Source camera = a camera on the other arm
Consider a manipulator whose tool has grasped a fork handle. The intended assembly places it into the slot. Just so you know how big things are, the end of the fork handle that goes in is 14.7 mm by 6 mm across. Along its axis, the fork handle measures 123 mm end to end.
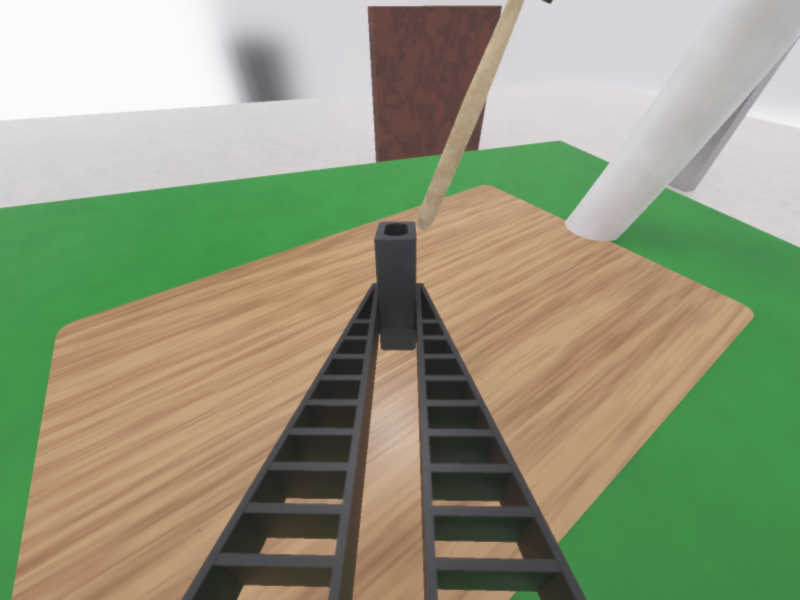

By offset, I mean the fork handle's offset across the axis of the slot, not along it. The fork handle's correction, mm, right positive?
-9.9 mm
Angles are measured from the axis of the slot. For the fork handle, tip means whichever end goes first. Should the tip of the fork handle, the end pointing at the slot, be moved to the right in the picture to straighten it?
Yes
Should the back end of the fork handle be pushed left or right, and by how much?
Left, 21.6°
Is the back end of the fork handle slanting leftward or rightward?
It slants rightward.
